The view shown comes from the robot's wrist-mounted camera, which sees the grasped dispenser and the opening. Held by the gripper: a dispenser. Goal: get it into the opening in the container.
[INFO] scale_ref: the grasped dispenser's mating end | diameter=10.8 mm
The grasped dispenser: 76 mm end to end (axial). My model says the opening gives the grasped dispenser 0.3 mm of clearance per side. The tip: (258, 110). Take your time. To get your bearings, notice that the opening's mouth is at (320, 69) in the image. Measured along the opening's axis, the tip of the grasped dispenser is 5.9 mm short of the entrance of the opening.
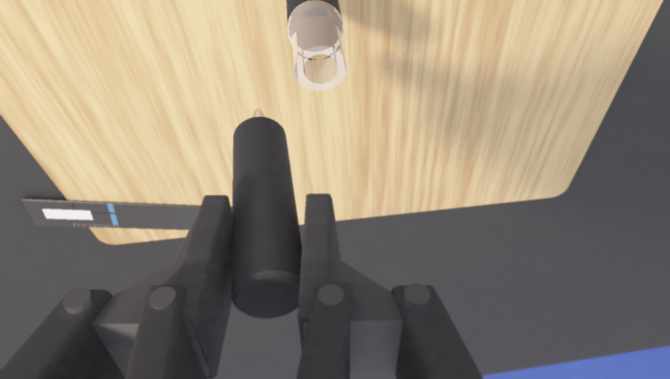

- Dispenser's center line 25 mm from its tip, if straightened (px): (256, 164)
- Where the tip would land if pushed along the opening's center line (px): (258, 100)
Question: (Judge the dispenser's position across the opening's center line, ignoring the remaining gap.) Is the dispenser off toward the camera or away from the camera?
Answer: away from the camera
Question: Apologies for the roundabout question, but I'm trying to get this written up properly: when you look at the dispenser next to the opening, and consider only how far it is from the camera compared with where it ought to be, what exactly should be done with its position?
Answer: Move it closer to the camera
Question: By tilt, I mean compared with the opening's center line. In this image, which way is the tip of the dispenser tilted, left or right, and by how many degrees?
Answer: Left, 4 degrees
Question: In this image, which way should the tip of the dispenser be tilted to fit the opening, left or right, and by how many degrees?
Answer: Right, 4 degrees
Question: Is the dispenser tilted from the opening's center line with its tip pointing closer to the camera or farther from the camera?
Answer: Farther
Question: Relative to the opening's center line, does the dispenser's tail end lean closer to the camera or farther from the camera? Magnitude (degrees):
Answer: 8° closer
